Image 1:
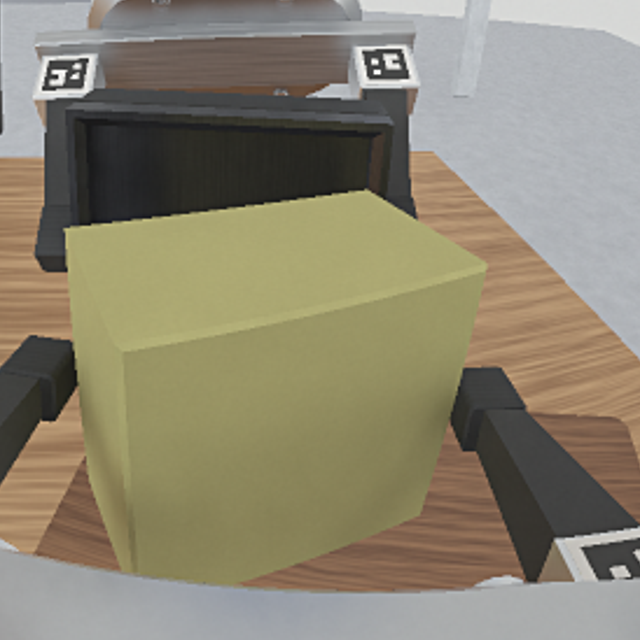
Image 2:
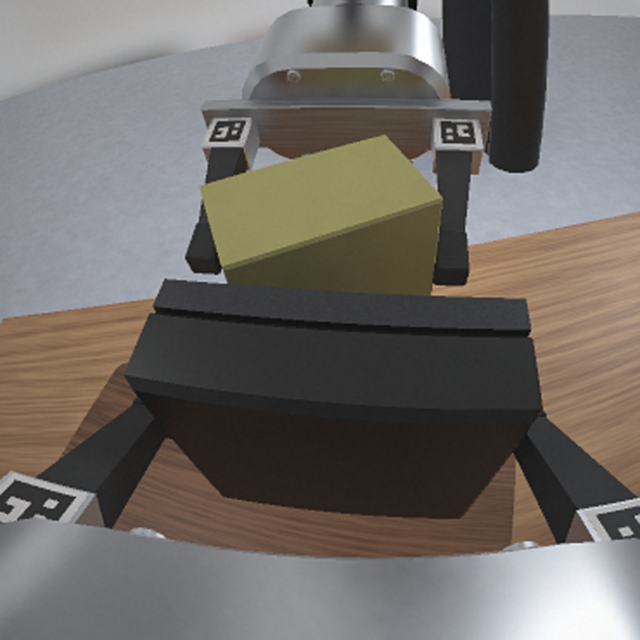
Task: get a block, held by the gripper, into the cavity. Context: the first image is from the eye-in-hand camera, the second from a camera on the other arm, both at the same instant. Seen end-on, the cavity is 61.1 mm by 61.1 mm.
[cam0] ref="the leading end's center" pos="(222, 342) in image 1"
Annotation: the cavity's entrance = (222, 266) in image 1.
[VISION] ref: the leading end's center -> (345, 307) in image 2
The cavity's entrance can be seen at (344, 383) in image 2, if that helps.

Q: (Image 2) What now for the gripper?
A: Swing the block's back end 28° right and 4° towards the camera, pivoting on its leading end. Shift the block 2.3 mm right and 3.5 mm towards the camera. Then push it straight in.
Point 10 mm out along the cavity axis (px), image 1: (217, 288)
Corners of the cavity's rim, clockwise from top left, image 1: (82, 127), (374, 141), (346, 382), (97, 363)
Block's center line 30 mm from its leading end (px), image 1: (296, 442)
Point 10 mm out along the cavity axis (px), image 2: (349, 348)
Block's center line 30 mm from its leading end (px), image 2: (309, 238)
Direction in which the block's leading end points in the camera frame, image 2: [0.35, 0.61, -0.71]
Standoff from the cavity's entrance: 25.2 mm
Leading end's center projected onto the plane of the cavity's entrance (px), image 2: (334, 388)
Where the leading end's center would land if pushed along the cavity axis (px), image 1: (233, 280)
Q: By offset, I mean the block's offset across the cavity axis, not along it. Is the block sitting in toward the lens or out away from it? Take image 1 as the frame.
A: out
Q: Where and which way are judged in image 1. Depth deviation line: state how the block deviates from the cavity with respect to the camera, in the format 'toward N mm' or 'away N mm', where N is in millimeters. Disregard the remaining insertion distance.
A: away 2.9 mm
